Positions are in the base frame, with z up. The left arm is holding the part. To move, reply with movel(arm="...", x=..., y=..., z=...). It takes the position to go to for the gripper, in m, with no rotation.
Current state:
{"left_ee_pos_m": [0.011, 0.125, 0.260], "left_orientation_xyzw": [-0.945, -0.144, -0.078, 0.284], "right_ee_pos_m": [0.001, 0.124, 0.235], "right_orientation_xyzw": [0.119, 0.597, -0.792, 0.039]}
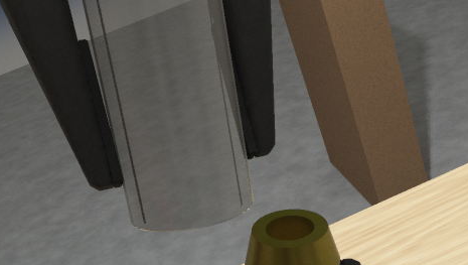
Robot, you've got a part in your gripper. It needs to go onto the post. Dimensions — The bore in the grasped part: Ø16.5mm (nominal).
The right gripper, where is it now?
[0.001, 0.124, 0.235]
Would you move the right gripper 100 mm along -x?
movel(arm="right", x=-0.099, y=0.124, z=0.235)
